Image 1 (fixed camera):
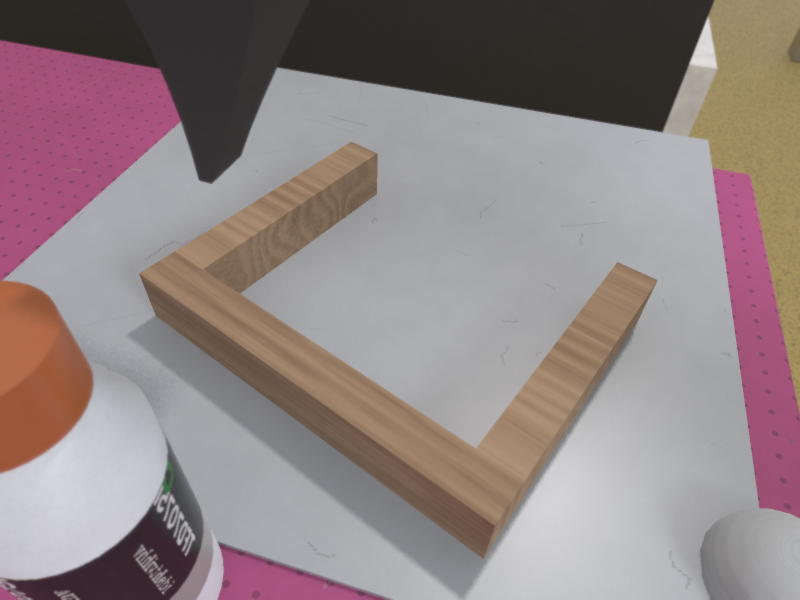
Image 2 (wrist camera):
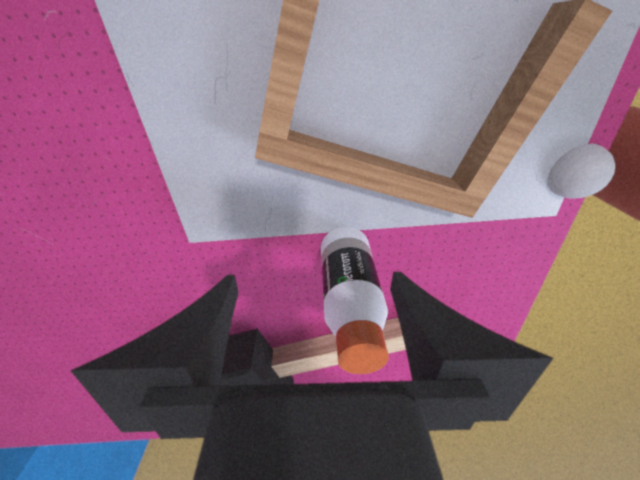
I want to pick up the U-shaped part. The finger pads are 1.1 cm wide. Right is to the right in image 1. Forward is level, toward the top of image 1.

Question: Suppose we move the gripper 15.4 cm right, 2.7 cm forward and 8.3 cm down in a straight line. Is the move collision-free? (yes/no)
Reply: yes
